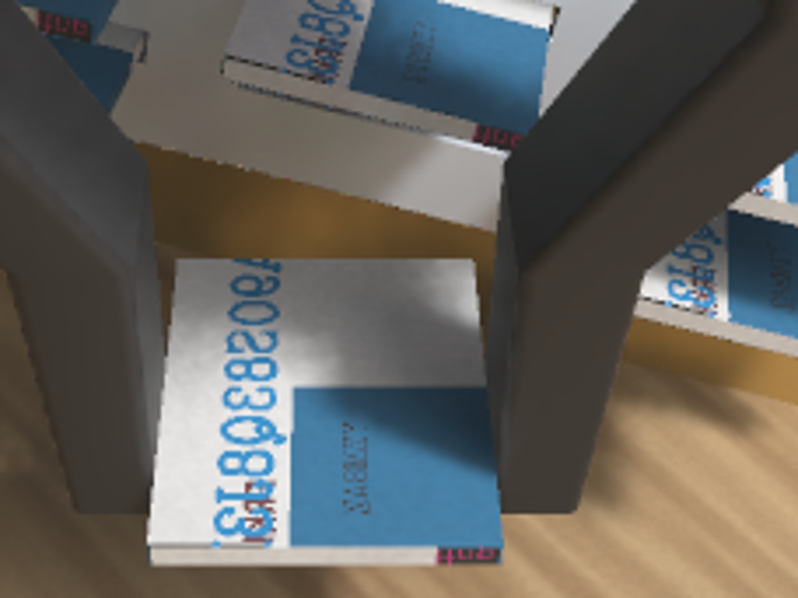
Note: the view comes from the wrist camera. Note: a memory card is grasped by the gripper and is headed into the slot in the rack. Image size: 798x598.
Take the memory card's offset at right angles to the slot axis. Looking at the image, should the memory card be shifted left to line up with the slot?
No
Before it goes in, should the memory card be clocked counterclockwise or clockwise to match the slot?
clockwise
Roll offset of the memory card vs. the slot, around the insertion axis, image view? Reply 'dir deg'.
ccw 11
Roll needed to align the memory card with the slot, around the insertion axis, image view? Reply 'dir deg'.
cw 11
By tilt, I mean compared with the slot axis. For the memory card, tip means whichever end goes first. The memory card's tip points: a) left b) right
a
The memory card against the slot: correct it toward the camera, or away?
toward the camera
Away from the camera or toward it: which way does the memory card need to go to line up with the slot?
toward
